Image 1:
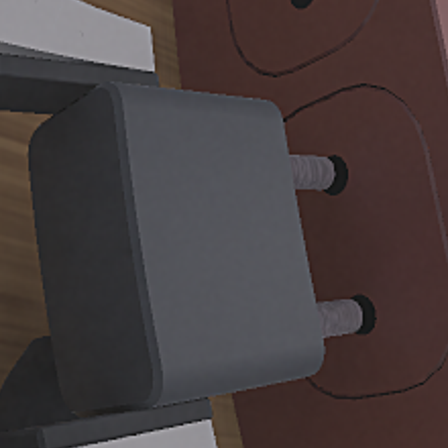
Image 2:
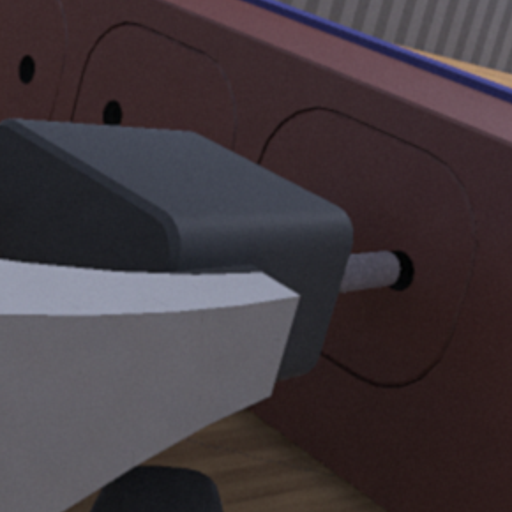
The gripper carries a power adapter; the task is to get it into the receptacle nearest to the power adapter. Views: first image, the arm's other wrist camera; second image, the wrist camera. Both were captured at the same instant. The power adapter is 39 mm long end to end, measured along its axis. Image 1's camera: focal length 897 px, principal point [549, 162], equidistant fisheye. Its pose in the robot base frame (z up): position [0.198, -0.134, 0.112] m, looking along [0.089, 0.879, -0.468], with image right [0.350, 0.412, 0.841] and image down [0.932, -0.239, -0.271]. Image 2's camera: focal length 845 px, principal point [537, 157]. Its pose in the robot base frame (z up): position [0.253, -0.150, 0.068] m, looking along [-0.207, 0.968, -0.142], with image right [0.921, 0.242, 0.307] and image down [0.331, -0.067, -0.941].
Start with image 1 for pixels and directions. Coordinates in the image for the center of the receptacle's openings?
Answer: [346, 244]

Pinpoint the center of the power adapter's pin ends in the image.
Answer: [338, 243]

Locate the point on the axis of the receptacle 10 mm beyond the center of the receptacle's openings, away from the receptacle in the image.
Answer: [292, 247]

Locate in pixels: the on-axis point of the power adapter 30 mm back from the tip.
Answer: [150, 252]

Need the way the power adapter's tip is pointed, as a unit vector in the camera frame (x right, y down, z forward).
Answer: [0.49, 0.03, 0.87]

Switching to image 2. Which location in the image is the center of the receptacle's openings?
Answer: [347, 243]

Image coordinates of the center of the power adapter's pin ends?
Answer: [336, 240]

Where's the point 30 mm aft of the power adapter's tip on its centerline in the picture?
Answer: [135, 254]

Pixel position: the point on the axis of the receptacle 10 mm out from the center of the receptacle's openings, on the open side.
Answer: [292, 247]

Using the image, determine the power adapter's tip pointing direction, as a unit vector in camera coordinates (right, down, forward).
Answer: [0.49, 0.03, 0.87]

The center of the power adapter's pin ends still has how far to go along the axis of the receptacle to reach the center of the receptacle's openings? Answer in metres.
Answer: 0.0021 m

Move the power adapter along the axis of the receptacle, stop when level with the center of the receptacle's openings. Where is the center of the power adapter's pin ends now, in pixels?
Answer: [347, 239]

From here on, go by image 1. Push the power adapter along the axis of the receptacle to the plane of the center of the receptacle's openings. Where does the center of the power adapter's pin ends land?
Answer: [349, 243]

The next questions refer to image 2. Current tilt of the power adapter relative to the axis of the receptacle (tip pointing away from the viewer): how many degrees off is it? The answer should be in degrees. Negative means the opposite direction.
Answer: 0

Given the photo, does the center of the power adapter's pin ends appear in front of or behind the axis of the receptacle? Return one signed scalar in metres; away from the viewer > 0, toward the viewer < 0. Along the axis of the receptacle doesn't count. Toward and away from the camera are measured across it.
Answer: -0.0002

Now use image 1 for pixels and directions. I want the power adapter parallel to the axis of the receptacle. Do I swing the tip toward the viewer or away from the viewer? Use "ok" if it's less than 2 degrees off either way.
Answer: ok

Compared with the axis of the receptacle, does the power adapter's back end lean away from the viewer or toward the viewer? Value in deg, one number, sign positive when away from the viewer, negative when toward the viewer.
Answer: 0
